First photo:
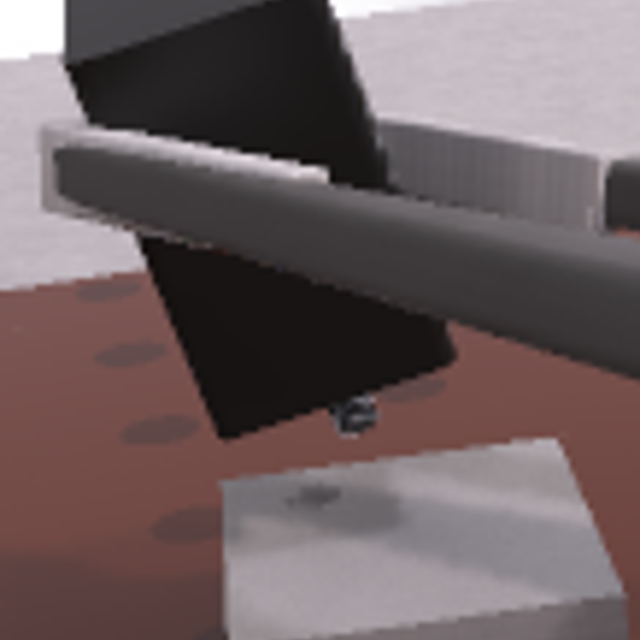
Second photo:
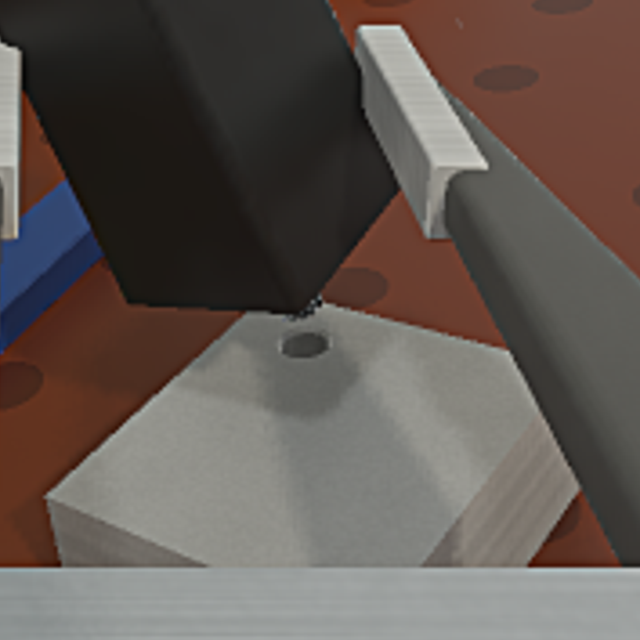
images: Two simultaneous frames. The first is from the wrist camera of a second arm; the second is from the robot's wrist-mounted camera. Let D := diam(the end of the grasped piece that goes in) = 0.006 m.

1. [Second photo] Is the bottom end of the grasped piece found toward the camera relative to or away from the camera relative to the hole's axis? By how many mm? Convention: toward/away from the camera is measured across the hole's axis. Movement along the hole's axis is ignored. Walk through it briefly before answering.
The second photo: tip at (302, 308), hole at (304, 342)
The first photo: tip at (357, 424), hole at (311, 496)
Let g be the gap along the axis, d the offset away from the second photo's camera, and s the offset to the right in the second photo
s ≈ 0.5 mm
In the second photo it looks 4.3 mm out along the axis: 0.84 g + 0.55 d = 4.3
In the first photo it looks 7.2 mm across the axis (right is positive): -0.6 d + 0.8 s = 7.2
Solving: g = 12.5 mm, d = -11.3 mm
Answer: 11.3 mm toward
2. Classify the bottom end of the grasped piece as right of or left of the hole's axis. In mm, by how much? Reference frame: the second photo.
0.5 mm right
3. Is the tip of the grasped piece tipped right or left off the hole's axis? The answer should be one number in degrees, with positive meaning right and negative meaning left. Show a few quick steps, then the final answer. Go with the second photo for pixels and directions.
Tip at (302, 308)
30 mm back along its center line: (210, 119)
If it were straight, that would be at (268, 105)
The difference has a component of 59.8 px left
At about 7.8 px/mm, that's 59.8 / 7.8 = 7.7 mm
Its rear end leans asin(7.7 / 30) = 15° that way, so its tip points right
Answer: 15
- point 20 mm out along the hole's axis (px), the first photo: (290, 354)
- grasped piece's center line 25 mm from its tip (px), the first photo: (290, 253)
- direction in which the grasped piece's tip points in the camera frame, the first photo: [0.23, 0.75, 0.62]
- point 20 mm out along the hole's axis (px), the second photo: (283, 218)
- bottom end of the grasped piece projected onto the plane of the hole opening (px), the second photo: (316, 388)
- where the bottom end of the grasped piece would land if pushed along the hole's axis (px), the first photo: (370, 513)
